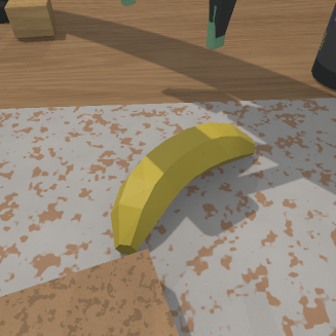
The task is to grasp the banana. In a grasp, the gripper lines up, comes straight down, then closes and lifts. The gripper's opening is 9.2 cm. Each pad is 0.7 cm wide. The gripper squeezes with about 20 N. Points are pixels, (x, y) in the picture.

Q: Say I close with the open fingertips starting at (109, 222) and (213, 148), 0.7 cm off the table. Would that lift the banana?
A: No
